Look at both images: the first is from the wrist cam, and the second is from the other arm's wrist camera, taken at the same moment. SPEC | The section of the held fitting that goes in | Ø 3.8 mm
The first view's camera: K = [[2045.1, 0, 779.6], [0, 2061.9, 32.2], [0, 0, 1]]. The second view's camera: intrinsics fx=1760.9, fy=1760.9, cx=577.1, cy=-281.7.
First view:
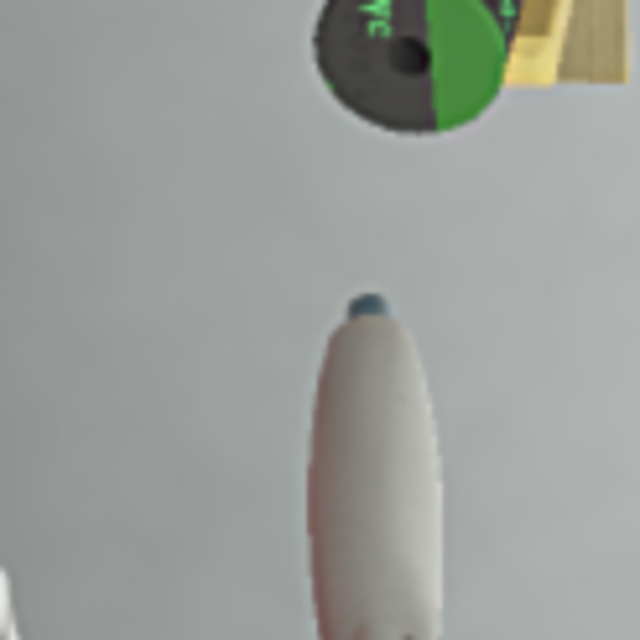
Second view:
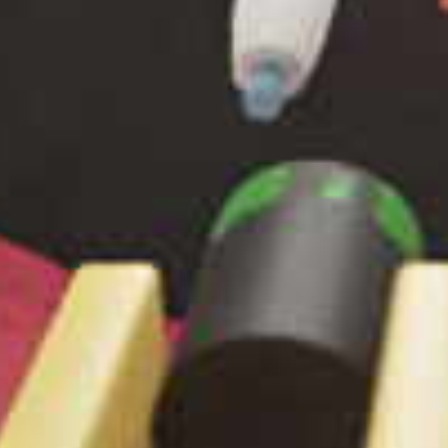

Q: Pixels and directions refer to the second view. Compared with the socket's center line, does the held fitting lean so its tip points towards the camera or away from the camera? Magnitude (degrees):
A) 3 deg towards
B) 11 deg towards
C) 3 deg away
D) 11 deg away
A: D

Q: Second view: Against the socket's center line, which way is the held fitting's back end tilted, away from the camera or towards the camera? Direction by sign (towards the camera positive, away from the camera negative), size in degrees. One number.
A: 11

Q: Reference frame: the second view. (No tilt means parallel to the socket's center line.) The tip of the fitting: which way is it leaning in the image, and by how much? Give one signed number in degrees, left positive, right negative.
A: -4°

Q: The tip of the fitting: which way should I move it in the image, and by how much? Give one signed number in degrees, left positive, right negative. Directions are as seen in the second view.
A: 4°

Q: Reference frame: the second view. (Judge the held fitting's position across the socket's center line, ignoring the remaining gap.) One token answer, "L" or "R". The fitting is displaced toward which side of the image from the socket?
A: L

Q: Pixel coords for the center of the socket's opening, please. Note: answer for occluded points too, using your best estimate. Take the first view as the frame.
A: (409, 56)

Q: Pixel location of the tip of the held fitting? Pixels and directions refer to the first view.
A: (368, 311)

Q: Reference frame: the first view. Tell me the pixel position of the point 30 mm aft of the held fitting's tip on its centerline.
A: (377, 581)

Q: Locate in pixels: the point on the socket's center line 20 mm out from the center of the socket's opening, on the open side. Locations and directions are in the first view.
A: (366, 185)

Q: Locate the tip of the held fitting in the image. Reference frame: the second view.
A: (262, 105)

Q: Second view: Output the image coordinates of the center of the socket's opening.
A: (319, 251)

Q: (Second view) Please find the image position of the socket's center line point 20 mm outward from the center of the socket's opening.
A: (348, 133)

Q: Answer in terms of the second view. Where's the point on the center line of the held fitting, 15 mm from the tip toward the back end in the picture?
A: (283, 11)

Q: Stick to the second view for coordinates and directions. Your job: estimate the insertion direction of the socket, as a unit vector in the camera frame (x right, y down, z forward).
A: [0.00, 0.27, -0.96]

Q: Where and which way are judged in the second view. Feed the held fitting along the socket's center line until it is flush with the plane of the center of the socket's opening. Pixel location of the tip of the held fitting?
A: (211, 248)

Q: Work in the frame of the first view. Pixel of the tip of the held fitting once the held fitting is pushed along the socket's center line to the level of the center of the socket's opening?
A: (420, 140)
